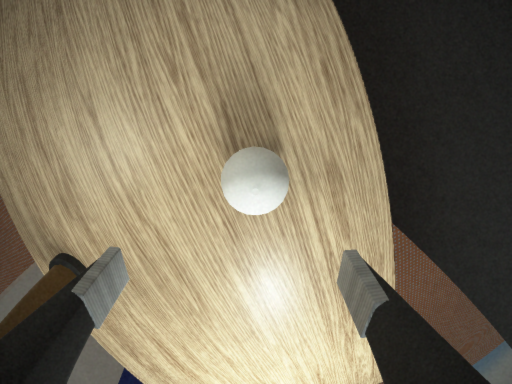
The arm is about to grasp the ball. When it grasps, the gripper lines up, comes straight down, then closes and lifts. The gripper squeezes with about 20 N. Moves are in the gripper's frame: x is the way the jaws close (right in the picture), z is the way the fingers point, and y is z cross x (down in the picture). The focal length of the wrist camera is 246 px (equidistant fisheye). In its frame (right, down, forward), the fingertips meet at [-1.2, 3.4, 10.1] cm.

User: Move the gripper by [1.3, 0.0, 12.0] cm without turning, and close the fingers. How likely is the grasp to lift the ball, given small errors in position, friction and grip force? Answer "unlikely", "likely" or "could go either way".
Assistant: unlikely
